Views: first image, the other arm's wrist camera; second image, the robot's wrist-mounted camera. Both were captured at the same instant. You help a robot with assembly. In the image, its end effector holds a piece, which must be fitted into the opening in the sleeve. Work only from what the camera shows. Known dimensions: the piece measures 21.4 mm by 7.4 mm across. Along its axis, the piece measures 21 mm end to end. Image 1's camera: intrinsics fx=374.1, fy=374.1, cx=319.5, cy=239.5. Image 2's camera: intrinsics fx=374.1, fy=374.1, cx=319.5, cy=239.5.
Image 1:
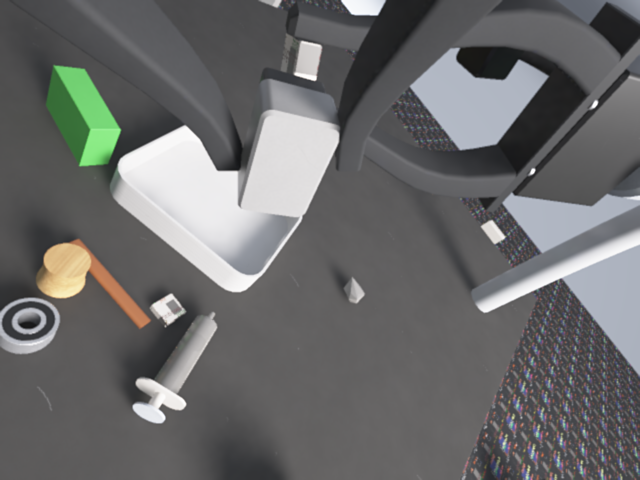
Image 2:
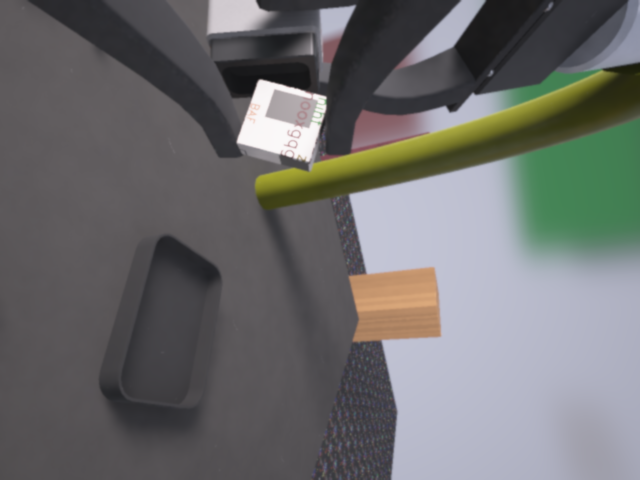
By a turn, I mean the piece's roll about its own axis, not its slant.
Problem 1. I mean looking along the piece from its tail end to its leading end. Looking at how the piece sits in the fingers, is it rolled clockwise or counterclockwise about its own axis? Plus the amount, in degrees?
counterclockwise, 1°
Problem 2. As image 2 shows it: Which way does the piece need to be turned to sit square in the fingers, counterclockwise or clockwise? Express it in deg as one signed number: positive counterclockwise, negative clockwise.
-1
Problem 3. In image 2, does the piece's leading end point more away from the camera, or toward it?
away
